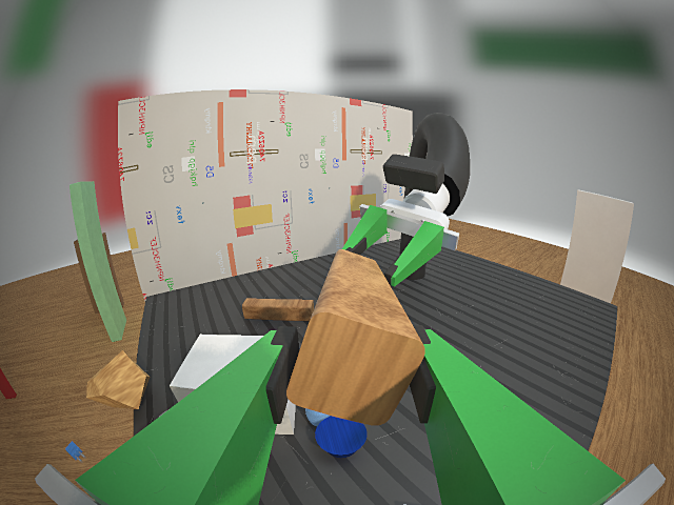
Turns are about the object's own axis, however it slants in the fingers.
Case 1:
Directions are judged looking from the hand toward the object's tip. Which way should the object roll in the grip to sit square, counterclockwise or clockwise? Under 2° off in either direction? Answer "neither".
Counterclockwise
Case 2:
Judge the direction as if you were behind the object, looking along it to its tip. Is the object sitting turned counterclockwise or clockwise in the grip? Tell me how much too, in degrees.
20° clockwise
